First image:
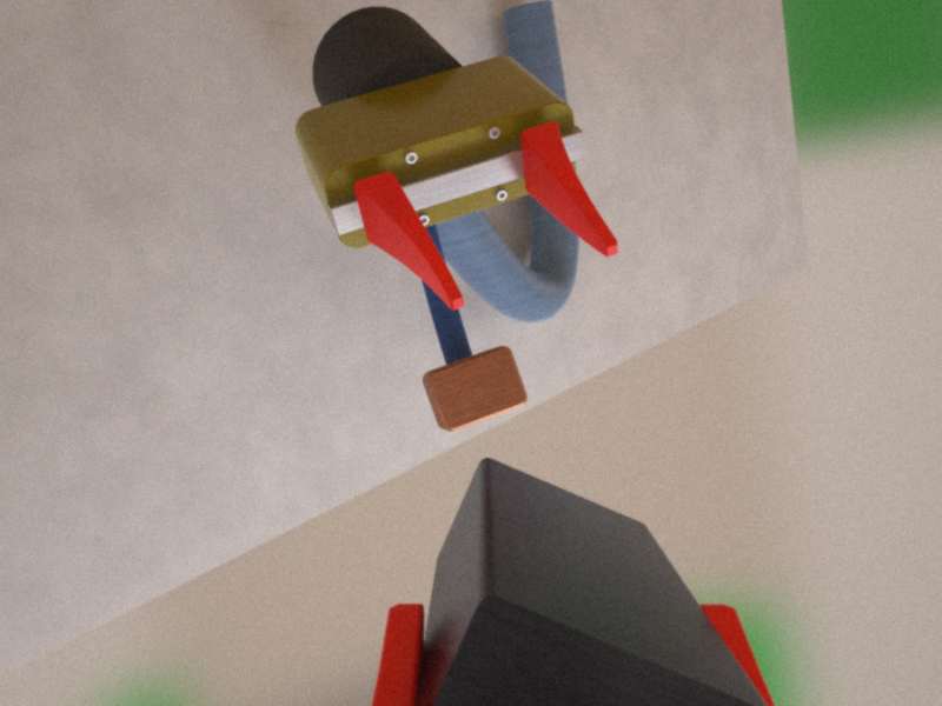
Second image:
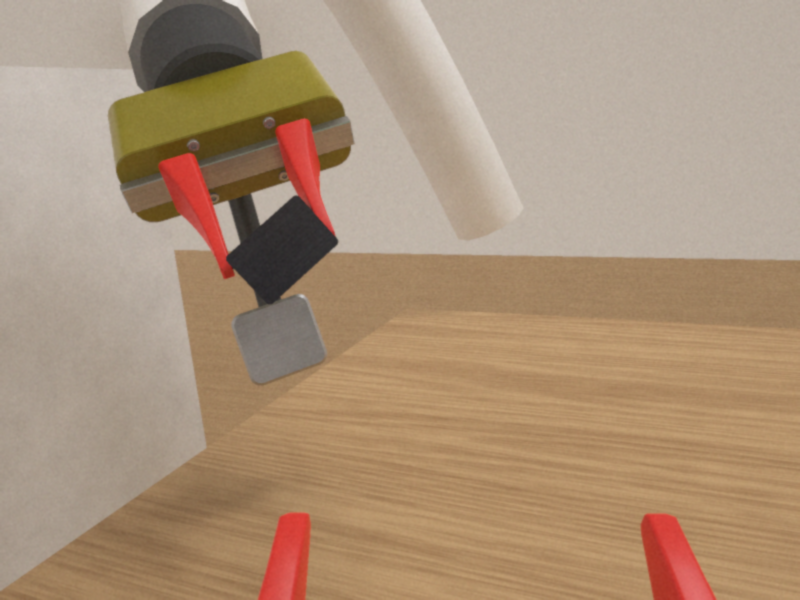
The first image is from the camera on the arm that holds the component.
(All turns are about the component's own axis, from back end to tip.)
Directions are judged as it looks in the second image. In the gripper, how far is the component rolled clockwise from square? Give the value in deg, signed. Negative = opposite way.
-23

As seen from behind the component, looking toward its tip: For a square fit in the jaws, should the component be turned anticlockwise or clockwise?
anticlockwise

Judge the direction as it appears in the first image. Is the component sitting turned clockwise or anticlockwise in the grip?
clockwise

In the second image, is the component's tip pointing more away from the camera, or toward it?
toward
